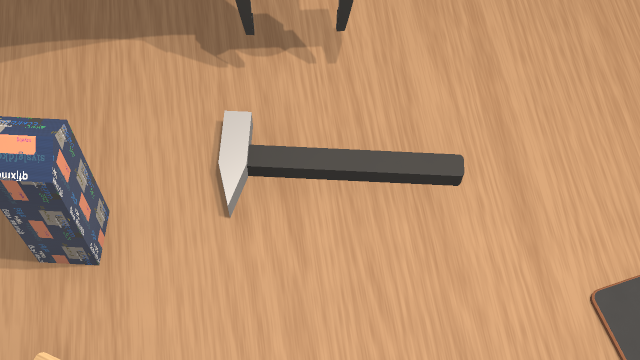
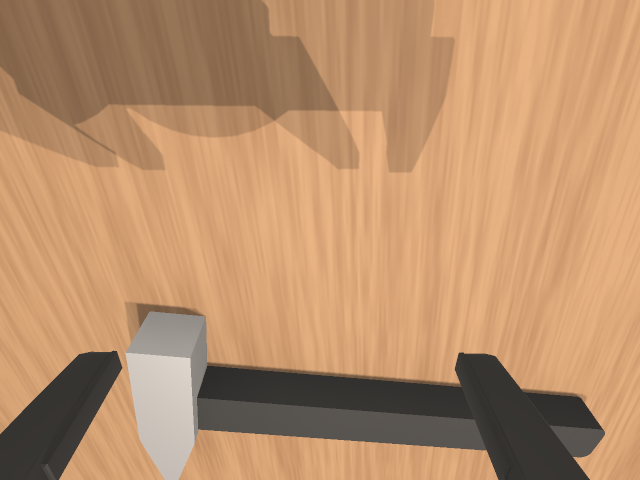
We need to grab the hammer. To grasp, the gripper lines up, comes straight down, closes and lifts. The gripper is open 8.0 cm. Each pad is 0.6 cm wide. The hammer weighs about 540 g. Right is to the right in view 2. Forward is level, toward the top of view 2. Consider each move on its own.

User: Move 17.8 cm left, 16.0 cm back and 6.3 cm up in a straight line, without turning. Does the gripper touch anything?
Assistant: Yes

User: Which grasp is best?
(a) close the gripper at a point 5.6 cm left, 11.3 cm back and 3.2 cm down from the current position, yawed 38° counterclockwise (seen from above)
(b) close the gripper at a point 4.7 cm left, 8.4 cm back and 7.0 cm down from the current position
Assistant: (b)

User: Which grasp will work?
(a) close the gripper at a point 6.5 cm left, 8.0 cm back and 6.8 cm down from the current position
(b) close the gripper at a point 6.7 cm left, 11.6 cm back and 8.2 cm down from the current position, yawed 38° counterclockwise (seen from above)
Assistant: (a)

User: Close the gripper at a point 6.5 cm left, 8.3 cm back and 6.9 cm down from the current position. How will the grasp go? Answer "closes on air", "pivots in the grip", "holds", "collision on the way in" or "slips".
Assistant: holds

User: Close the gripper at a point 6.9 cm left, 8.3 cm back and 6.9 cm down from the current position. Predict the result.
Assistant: It's held firmly, and lifts cleanly.
